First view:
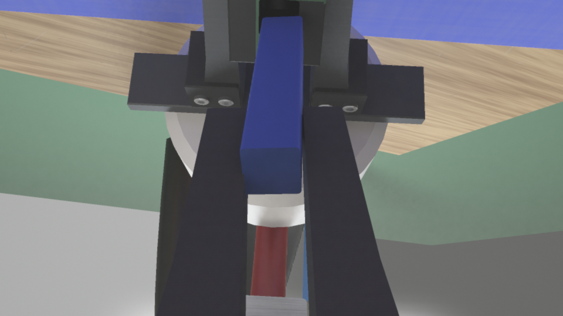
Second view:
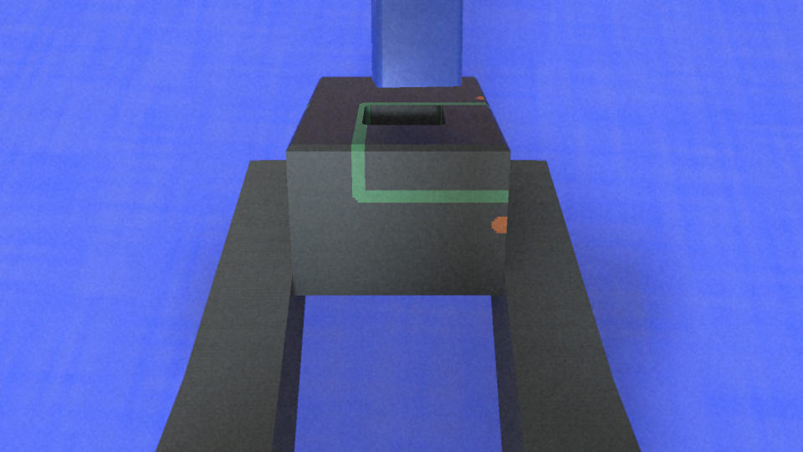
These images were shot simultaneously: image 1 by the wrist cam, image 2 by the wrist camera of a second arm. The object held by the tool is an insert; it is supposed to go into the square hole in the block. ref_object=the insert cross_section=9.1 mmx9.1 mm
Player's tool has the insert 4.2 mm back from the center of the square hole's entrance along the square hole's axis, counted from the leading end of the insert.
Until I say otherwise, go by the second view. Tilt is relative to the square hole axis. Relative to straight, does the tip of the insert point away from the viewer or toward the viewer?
toward
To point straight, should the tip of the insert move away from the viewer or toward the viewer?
away
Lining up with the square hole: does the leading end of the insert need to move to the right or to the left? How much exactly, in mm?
1.3 mm left
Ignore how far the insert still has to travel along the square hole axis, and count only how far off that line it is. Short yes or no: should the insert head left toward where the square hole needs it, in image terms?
Yes
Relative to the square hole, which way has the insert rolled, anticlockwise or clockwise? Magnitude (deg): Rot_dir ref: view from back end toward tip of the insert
5° anticlockwise
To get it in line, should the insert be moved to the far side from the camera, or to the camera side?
To the far side from the camera, 2.1 mm.
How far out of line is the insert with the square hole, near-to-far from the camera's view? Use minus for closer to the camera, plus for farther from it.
-2.1 mm
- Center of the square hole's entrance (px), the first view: (278, 18)
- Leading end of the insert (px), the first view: (283, 35)
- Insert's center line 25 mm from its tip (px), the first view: (278, 89)
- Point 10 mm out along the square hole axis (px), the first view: (276, 40)
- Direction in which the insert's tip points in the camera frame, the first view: [0.04, -0.59, 0.80]
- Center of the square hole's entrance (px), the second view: (403, 114)
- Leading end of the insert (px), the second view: (415, 82)
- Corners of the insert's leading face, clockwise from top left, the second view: (371, 78), (449, 77), (462, 86), (377, 87)
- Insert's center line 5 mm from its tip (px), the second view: (415, 36)
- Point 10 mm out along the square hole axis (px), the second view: (404, 26)
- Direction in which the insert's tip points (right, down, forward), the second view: [0.01, 0.96, 0.28]
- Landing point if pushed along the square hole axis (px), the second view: (414, 119)
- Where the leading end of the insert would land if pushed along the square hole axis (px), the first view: (283, 26)
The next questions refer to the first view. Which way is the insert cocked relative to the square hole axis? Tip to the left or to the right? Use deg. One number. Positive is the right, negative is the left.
0
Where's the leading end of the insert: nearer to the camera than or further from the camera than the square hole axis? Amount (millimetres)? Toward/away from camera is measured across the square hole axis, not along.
2.0 mm further
